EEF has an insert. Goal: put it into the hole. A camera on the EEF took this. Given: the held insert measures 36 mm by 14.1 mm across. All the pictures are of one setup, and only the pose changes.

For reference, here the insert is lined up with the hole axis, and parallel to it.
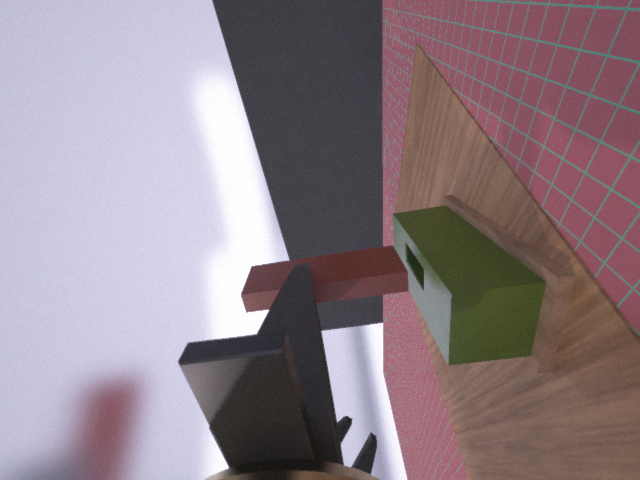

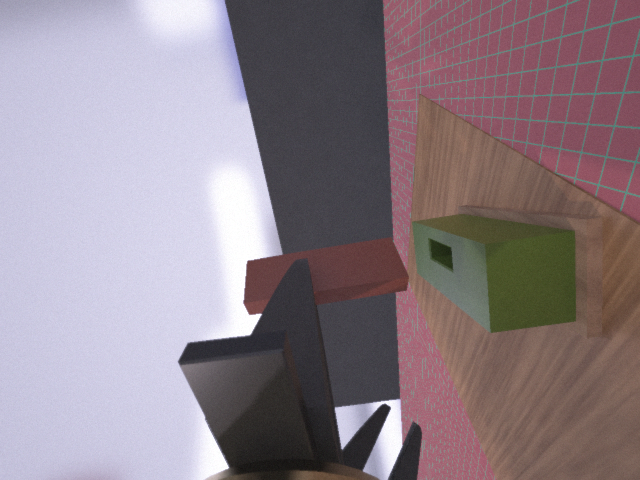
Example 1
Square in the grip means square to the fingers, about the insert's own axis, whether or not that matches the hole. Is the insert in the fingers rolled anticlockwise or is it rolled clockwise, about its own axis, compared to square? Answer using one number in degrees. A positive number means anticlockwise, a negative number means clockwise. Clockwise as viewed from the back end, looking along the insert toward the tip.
-18.7
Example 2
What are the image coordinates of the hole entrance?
[439, 253]
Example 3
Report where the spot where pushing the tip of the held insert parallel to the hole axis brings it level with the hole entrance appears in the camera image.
[441, 256]
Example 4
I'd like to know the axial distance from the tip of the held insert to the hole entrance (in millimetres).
28.4 mm

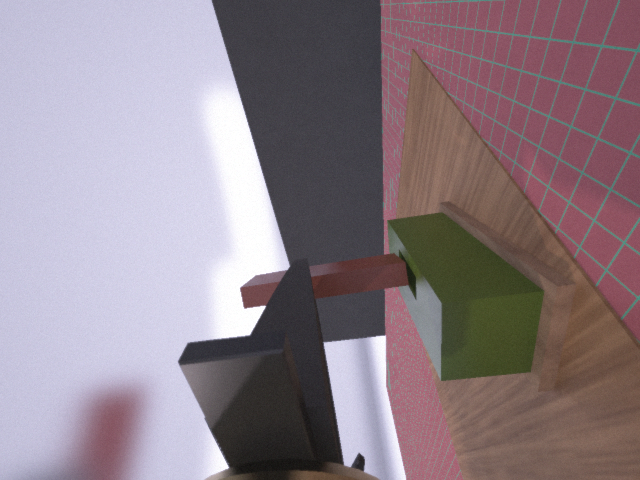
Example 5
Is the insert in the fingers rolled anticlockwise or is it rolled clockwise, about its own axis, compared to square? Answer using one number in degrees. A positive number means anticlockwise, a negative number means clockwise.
19.3
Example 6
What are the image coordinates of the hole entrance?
[407, 272]
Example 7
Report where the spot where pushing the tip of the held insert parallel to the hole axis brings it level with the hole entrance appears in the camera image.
[403, 267]
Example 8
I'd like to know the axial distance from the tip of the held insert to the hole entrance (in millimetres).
1.9 mm

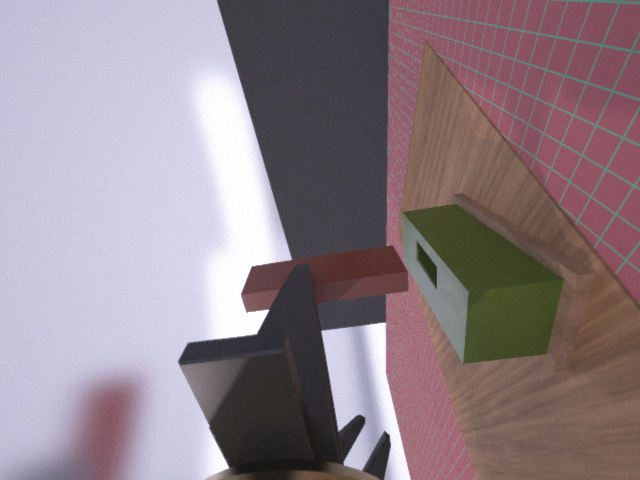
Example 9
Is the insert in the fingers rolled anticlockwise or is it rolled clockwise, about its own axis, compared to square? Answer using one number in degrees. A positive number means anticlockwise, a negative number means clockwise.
0.0
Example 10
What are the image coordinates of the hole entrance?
[425, 263]
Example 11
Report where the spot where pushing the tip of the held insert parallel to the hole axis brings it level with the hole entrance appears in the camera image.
[425, 263]
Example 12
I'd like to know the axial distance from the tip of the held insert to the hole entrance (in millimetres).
16.5 mm

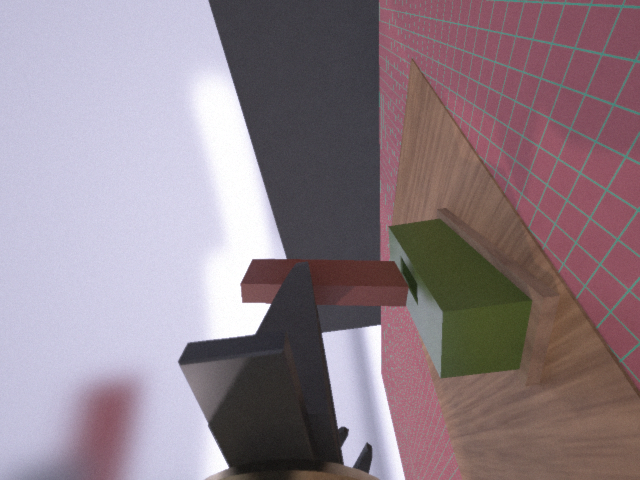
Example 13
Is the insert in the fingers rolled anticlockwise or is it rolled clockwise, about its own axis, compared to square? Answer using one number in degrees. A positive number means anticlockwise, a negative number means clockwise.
3.2
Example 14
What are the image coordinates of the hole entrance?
[408, 278]
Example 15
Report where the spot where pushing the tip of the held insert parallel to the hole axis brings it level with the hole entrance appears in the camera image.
[409, 280]
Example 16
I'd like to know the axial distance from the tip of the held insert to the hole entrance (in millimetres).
6.6 mm

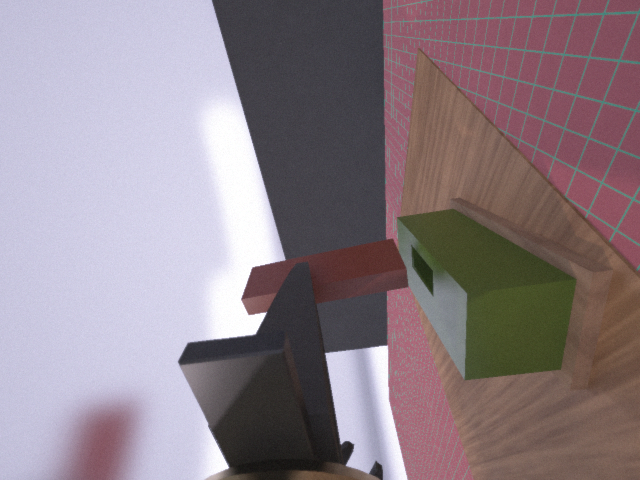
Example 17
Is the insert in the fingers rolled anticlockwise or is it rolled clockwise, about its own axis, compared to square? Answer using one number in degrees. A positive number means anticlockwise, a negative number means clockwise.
-4.3
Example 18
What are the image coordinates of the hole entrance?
[421, 268]
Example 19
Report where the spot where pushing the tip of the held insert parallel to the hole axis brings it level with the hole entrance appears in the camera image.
[414, 259]
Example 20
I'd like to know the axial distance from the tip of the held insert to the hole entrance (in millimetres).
8.9 mm

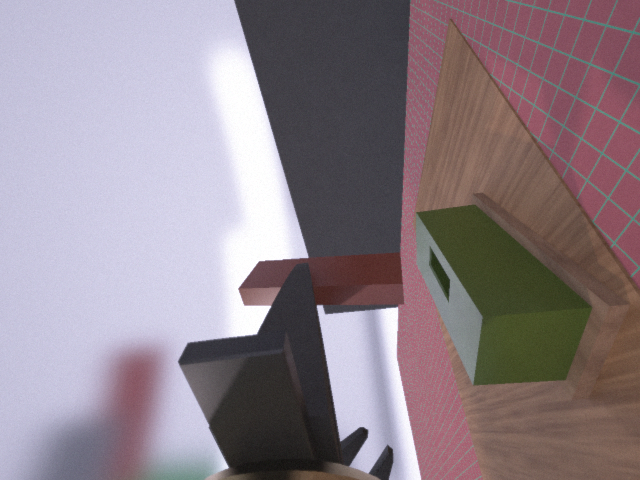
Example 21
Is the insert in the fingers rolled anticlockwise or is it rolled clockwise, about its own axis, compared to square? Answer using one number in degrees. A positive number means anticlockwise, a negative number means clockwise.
-0.2
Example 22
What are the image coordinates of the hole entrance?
[438, 272]
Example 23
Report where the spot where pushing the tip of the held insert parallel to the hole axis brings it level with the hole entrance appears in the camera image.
[440, 272]
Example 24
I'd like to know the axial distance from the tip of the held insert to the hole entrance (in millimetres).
22.3 mm

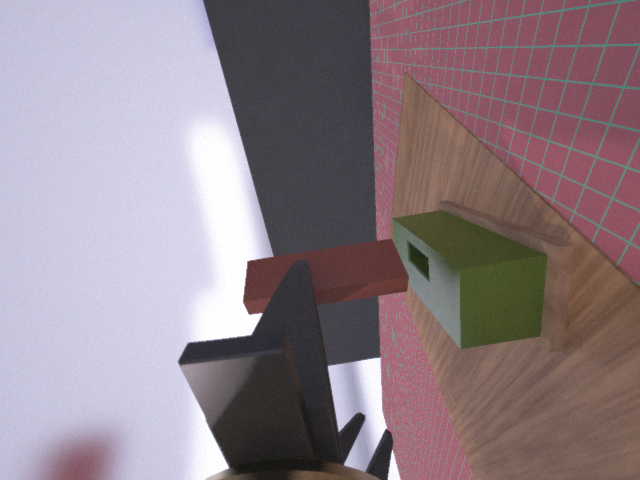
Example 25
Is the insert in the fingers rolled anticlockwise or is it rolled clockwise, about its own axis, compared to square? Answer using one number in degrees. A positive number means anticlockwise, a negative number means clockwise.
-16.4
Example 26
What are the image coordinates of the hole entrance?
[417, 259]
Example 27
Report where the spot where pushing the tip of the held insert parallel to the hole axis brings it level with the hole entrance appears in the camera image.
[418, 260]
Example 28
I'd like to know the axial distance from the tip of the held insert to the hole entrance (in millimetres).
13.2 mm
